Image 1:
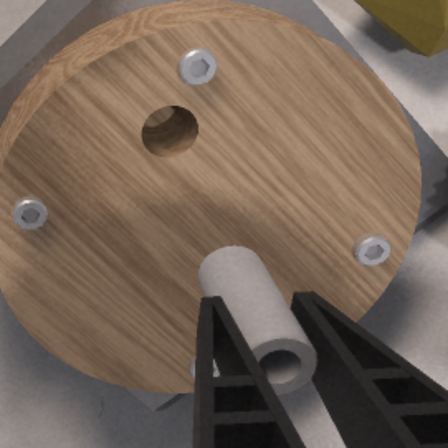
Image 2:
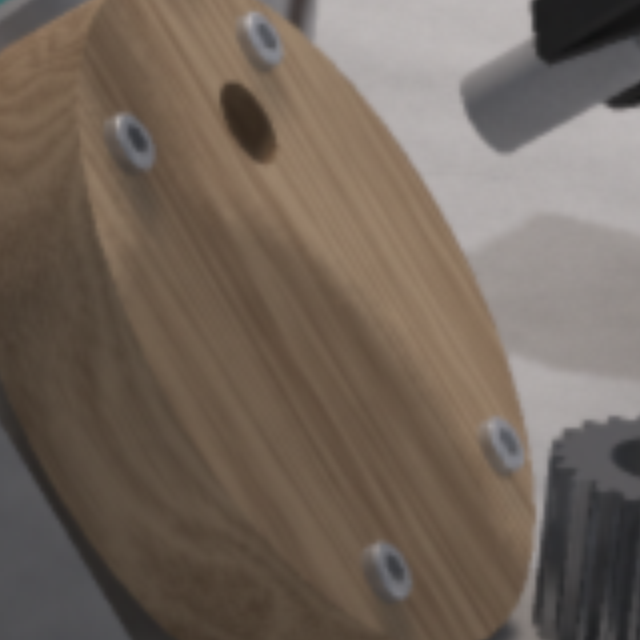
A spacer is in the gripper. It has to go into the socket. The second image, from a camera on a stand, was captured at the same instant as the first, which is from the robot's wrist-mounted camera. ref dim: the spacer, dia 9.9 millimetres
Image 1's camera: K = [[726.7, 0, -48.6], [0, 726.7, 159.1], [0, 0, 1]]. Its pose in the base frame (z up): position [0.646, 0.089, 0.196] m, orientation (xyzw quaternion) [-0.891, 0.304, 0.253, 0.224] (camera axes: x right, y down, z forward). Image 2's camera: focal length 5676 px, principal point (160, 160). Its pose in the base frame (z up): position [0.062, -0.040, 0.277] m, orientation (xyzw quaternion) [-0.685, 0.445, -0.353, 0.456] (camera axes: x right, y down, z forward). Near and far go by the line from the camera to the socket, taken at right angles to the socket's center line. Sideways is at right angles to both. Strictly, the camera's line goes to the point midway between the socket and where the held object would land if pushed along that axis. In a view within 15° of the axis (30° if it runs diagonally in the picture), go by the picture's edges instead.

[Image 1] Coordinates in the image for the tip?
(230, 272)

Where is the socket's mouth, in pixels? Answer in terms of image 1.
(169, 132)

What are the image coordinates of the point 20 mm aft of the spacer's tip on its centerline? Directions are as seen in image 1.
(274, 357)

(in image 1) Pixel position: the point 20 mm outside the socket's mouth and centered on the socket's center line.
(200, 178)

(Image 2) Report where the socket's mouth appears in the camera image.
(248, 123)

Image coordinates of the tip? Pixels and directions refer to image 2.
(488, 113)

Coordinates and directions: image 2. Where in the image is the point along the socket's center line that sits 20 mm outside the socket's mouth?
(391, 44)

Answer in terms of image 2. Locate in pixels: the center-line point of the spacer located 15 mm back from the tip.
(597, 52)

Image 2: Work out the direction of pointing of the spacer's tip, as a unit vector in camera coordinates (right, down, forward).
[-0.76, 0.44, 0.48]

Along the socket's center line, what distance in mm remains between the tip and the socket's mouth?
28.6 mm

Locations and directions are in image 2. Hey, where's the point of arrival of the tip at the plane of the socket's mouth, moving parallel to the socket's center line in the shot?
(281, 225)

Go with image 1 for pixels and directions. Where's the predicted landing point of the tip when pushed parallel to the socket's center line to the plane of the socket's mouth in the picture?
(182, 190)

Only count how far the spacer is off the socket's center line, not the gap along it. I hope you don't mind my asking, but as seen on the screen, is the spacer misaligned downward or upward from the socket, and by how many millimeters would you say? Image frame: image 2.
Downward, 11.8 mm

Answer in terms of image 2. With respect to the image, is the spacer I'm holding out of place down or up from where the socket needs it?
down

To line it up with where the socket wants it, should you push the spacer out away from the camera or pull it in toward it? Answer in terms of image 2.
Push out

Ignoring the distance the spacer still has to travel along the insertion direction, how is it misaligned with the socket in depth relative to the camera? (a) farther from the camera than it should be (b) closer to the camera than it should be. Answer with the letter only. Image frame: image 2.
b

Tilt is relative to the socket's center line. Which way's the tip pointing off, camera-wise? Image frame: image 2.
Away from the camera.

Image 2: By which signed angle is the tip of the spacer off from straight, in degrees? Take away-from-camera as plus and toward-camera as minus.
+2°

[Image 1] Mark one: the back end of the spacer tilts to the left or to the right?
left

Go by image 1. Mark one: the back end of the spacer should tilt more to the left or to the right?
right
